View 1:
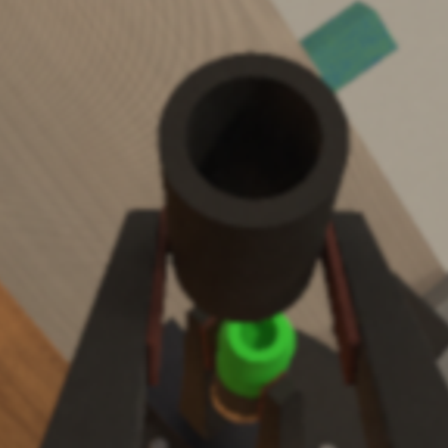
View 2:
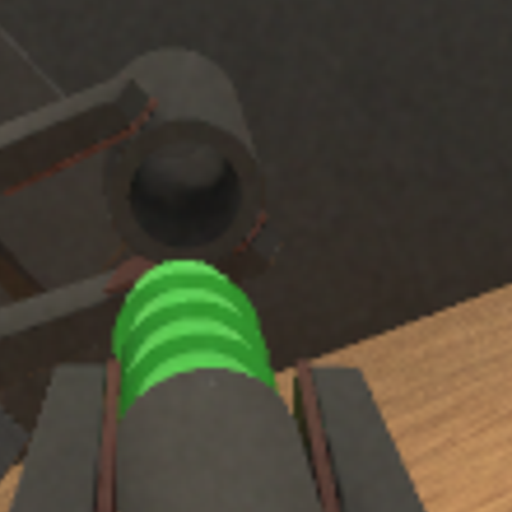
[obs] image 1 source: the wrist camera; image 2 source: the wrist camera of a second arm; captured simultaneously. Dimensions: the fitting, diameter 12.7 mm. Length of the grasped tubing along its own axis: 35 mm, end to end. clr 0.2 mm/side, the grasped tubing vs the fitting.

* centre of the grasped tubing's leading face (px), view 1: (243, 254)
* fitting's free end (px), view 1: (258, 332)
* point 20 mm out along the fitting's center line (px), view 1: (266, 300)
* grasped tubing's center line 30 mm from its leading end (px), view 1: (252, 157)
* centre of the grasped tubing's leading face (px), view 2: (185, 195)
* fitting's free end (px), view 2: (182, 311)
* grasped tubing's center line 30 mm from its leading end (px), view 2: (173, 123)
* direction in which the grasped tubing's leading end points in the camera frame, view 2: [0.00, 0.29, -0.96]
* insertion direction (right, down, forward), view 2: [0.02, 0.28, -0.96]
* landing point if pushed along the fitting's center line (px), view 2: (217, 334)
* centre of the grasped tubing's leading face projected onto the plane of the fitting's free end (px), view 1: (234, 327)

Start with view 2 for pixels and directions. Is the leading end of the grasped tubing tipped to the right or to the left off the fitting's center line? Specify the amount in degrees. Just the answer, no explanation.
left, 1 deg

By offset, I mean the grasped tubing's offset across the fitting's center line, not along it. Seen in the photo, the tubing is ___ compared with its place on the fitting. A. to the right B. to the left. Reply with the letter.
A

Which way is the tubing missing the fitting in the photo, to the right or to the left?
It's missing it to the right.

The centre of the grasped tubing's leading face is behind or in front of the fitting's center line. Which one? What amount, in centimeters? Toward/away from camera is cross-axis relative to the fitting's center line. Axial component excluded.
behind, 0.30 cm

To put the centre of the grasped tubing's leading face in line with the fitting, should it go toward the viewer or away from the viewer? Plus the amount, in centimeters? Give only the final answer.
toward, 0.30 cm

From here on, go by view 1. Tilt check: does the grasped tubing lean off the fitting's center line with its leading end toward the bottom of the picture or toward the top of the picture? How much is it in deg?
down, 1 deg
